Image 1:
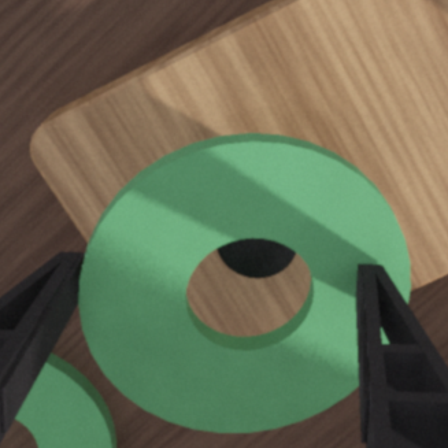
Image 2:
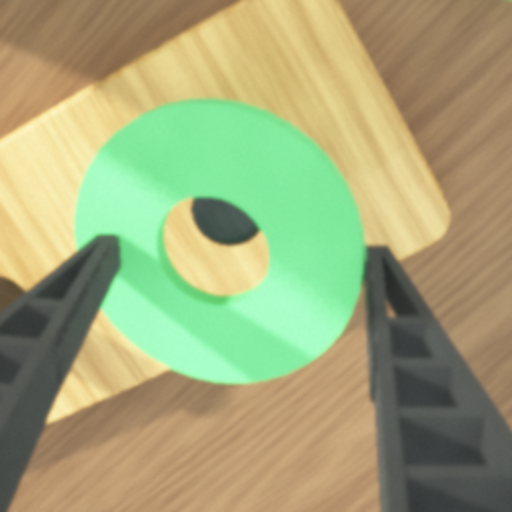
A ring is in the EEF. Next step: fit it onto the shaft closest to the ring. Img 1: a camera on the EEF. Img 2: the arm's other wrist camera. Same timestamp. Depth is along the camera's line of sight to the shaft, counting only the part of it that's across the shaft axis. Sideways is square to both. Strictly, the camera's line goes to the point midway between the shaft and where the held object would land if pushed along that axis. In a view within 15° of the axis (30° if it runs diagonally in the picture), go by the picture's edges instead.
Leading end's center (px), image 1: (248, 282)
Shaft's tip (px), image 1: (257, 241)
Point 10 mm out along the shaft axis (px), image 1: (252, 267)
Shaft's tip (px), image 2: (228, 211)
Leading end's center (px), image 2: (218, 242)
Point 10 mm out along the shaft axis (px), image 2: (221, 231)
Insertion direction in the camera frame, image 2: [-0.05, -0.25, 0.97]
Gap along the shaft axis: 16 mm
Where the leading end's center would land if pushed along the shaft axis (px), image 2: (228, 211)
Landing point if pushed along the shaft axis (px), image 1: (256, 241)
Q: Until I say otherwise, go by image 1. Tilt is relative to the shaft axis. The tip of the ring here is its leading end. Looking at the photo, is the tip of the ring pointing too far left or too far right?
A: It's pointing too far left.
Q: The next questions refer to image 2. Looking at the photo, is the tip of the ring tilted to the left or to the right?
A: To the right.
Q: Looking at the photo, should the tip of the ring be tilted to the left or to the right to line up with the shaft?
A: To the left.
